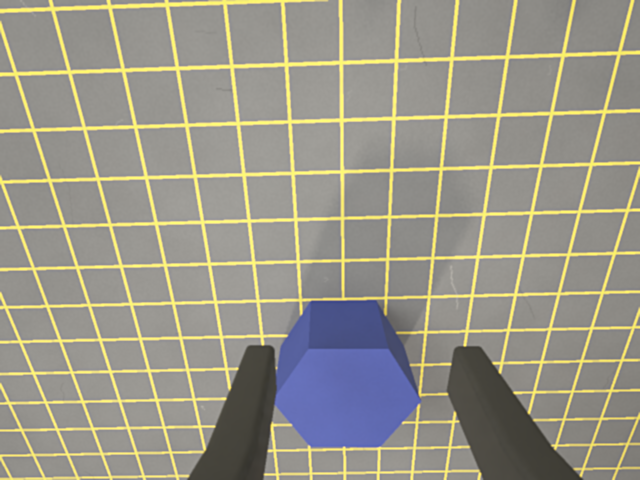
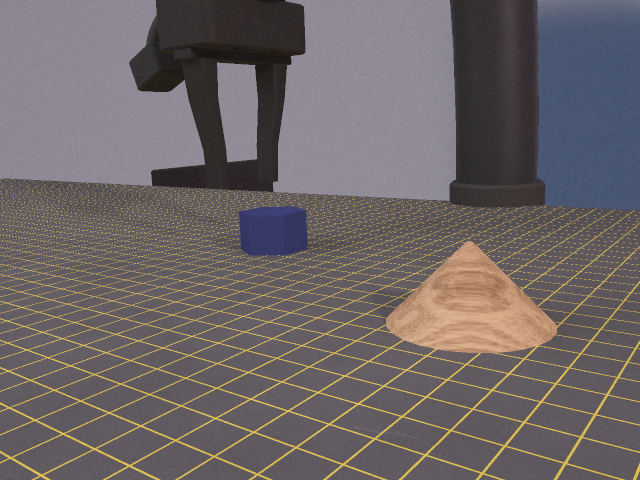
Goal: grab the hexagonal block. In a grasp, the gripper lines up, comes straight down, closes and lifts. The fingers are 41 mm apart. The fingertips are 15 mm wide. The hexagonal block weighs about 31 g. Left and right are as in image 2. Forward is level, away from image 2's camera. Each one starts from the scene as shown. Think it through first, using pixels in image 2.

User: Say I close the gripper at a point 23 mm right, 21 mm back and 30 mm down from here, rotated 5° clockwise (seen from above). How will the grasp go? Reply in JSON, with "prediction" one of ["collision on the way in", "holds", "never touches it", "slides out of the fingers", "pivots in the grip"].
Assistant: Open fingertips: (253, 236) and (299, 227)
Their height above the table: 12 mm
Way in: a finger hits the hexagonal block at (252, 216).
Answer: {"prediction": "collision on the way in"}

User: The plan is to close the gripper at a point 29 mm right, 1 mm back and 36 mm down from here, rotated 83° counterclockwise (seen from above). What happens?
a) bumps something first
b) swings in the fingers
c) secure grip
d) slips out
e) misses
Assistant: Open fingertips: (269, 231) and (308, 237)
Their height above the table: 6 mm
Way in: a finger hits the hexagonal block at (303, 209).
Answer: a

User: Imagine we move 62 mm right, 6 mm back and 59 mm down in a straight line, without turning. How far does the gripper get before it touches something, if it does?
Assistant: Path of the gripper's tip: (244, 184) to (336, 266)
Height above the table: 42 mm to -17 mm
After 24 mm, a finger hits the hexagonal block at (251, 213).
Answer: About 24 mm
